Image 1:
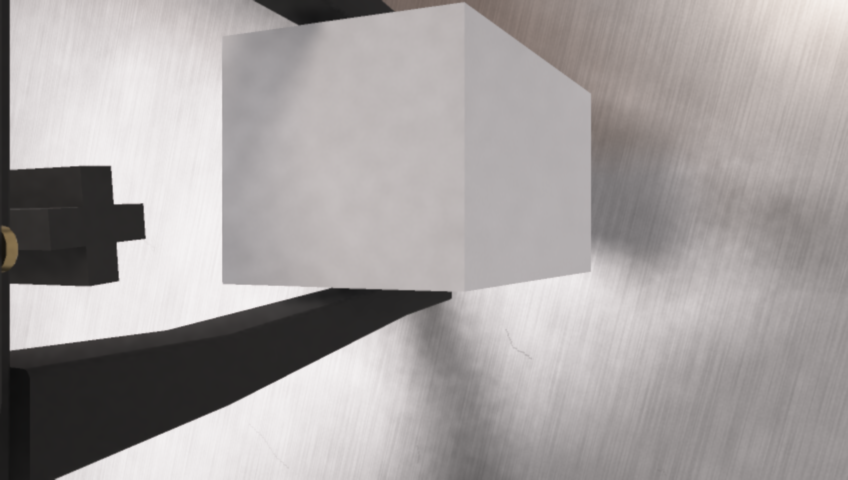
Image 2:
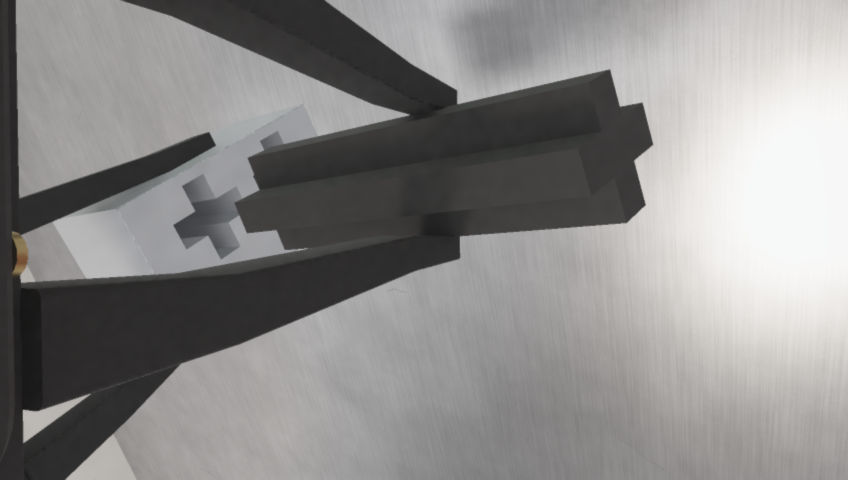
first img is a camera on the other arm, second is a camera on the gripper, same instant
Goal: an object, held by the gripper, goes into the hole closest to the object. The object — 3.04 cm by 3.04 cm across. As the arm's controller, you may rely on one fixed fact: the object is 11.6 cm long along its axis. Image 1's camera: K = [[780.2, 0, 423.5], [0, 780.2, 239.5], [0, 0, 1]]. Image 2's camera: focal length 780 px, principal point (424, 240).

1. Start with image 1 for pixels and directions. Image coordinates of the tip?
(100, 225)
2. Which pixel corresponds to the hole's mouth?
(306, 195)
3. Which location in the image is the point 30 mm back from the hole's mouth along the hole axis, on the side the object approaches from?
(206, 198)
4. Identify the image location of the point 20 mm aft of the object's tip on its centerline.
(46, 225)
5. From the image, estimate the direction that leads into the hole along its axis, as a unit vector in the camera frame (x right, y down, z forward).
[0.90, 0.00, -0.43]
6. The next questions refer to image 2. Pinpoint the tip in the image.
(278, 198)
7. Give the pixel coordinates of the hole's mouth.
(212, 217)
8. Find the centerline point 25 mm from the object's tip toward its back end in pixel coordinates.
(331, 190)
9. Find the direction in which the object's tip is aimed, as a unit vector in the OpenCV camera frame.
[-0.73, 0.06, 0.68]
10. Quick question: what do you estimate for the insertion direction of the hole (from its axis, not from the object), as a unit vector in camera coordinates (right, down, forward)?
[-0.73, 0.06, 0.68]
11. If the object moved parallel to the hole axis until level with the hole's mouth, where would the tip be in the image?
(182, 213)
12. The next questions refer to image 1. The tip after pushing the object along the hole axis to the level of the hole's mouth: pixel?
(281, 223)
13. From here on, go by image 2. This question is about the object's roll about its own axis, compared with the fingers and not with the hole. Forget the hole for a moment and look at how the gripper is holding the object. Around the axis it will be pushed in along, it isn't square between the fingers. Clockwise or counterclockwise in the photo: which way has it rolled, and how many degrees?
counterclockwise, 24 degrees
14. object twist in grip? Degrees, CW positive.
-24°
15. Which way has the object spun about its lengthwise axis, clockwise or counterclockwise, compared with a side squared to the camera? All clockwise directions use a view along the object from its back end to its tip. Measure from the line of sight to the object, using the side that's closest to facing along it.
Counterclockwise
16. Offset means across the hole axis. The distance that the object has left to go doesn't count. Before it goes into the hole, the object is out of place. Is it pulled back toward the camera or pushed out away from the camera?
Pulled back
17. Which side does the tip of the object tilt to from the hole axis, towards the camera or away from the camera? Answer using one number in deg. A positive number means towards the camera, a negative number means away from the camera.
0
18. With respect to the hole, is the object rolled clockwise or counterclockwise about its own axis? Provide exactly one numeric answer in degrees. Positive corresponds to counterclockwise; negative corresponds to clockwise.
-5
